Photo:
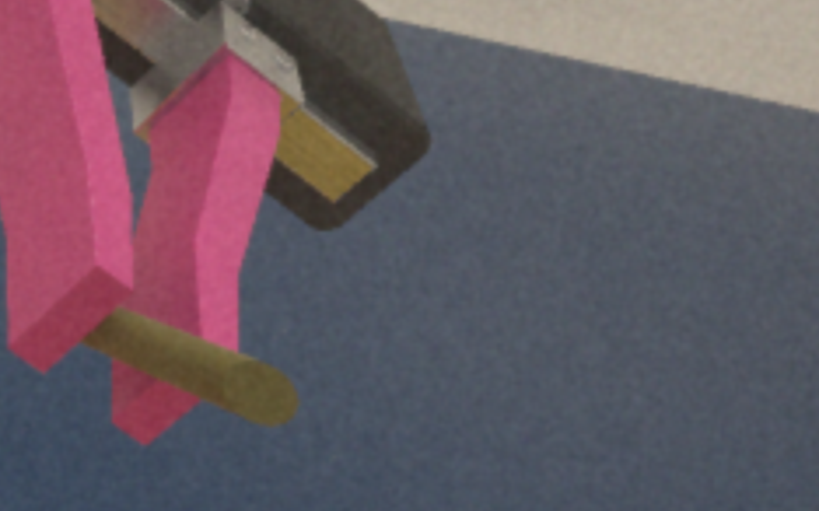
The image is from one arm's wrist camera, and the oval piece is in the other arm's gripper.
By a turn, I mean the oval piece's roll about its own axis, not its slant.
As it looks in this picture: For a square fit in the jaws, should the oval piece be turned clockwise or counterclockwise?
clockwise
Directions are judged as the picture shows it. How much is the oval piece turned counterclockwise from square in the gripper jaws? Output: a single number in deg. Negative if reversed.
8
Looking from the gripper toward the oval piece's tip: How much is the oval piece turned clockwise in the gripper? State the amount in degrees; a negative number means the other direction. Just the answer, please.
8
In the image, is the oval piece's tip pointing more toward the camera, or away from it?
toward
